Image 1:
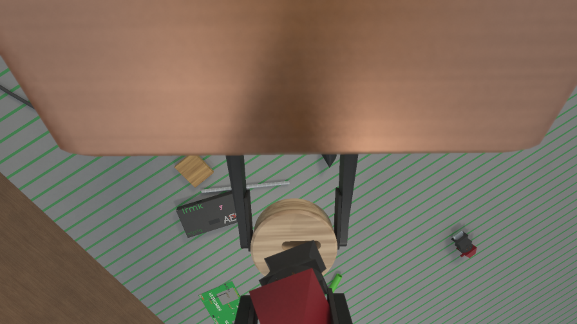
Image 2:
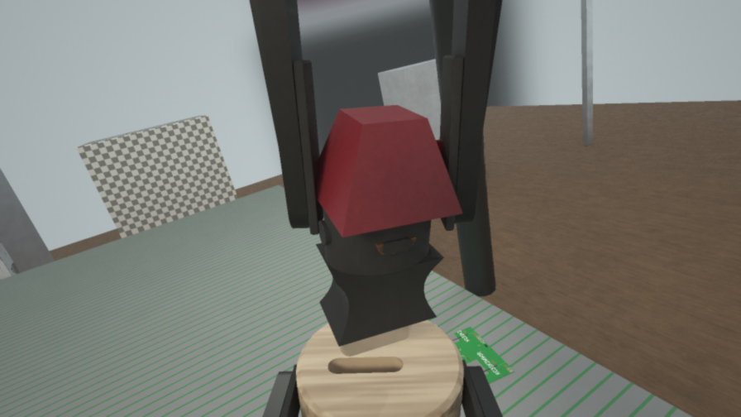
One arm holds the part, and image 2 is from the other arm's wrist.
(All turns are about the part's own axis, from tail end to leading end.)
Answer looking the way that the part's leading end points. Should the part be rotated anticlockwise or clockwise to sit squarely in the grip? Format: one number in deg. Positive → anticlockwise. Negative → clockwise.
-22
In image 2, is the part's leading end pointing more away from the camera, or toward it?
away
